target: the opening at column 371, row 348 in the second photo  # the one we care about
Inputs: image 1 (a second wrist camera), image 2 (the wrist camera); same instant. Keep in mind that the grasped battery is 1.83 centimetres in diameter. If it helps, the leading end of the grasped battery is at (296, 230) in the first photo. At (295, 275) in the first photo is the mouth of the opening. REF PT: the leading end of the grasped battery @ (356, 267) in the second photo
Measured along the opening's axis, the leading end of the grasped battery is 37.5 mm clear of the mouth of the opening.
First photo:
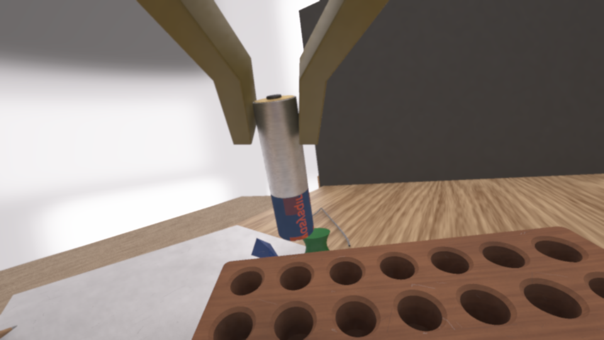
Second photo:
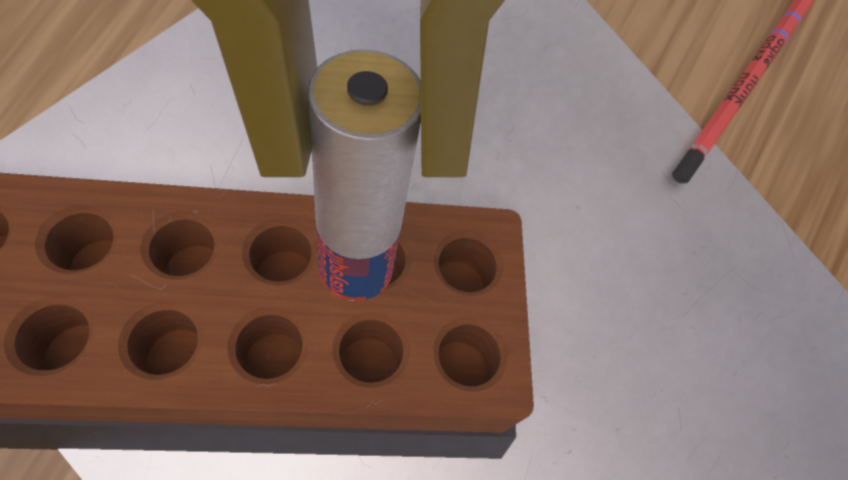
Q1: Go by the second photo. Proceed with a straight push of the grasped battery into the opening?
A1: Not yet. Swing the grasped battery's back end 2° nearer to the camera, pivoting on its tip. Move the grasped battery 7.0 mm to the right and 9.6 mm nearer to the camera. Then guide it straight in.
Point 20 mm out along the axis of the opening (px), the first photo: (290, 247)
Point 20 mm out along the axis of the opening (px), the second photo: (375, 328)
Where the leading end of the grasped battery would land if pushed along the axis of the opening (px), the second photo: (352, 315)
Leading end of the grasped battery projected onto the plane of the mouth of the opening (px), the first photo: (305, 287)
